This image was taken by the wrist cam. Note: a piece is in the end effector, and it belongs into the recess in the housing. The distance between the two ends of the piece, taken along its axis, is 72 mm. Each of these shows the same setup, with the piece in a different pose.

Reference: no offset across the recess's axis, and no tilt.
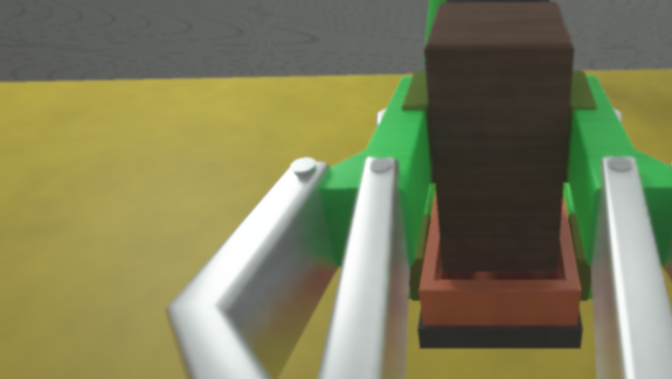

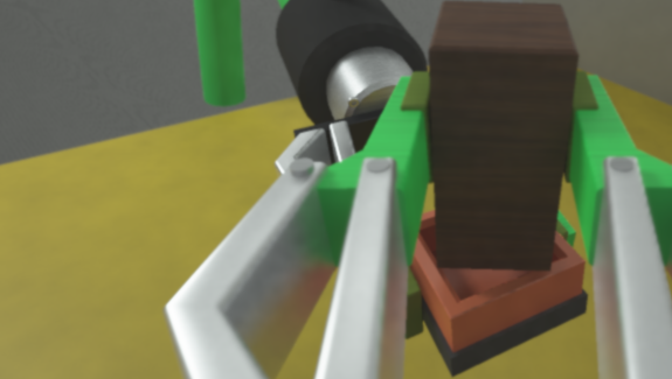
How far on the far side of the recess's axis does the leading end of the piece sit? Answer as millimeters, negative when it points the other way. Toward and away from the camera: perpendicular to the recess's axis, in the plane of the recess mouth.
-0.2
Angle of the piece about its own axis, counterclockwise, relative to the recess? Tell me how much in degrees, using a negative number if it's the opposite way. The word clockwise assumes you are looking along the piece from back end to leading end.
-29
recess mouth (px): (485, 240)

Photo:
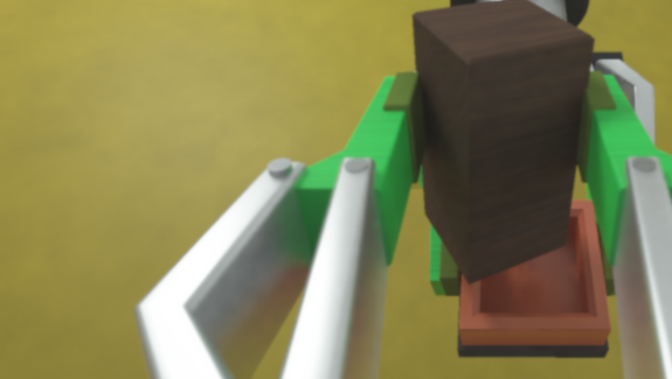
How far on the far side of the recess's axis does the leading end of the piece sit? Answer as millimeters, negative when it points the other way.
4.9
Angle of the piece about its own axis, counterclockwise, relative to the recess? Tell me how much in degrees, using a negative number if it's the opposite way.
28
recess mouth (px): (531, 259)

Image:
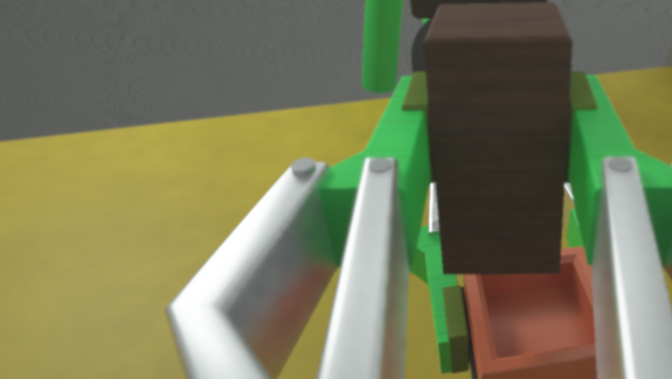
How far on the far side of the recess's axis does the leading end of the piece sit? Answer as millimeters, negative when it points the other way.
3.9
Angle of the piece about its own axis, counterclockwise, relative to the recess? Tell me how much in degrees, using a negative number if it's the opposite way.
-10
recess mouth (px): (539, 301)

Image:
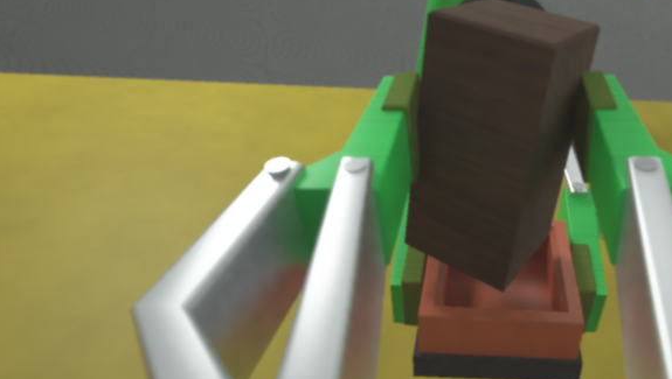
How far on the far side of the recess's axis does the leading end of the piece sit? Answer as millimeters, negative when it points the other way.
2.1
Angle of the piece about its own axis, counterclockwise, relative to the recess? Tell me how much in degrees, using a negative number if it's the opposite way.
-28
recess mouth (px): (500, 261)

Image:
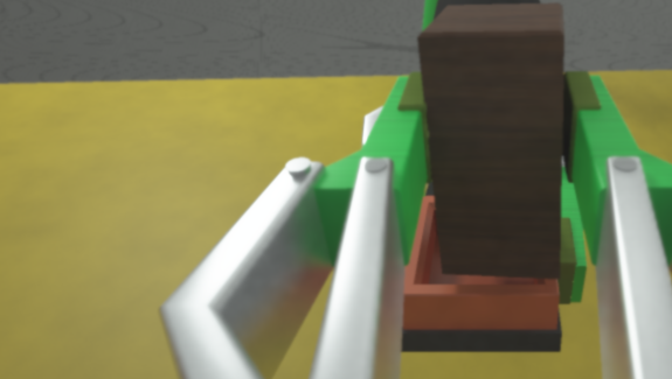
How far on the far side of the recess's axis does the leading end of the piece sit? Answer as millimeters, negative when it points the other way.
-4.5
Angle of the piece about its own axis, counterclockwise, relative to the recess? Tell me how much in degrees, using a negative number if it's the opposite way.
-6
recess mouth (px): (480, 239)
